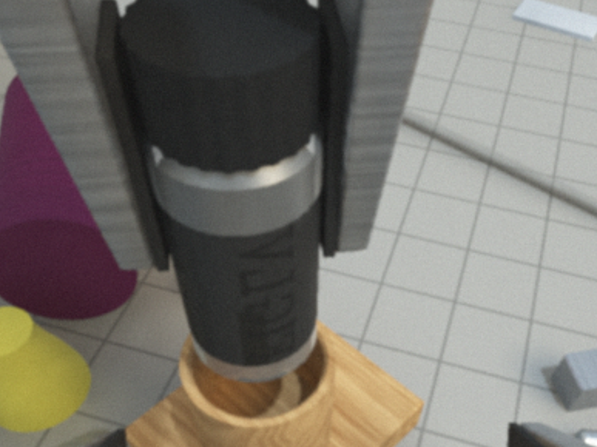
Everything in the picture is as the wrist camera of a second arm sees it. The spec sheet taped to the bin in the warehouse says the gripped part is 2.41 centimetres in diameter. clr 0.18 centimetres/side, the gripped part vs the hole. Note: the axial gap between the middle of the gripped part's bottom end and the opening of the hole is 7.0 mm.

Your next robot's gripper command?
It's lined up and straight, so guide it straight in.

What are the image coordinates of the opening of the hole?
[258, 358]

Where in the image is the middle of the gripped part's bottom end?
[255, 336]

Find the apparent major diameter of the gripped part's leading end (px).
102 px

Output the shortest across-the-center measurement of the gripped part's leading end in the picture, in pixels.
81 px

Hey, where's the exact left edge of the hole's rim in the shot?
[190, 365]

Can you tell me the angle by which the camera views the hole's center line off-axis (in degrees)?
35 degrees

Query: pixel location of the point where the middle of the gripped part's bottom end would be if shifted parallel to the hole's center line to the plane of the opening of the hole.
[258, 357]

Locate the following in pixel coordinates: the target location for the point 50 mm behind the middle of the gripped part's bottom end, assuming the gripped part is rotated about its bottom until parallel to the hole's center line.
[227, 101]
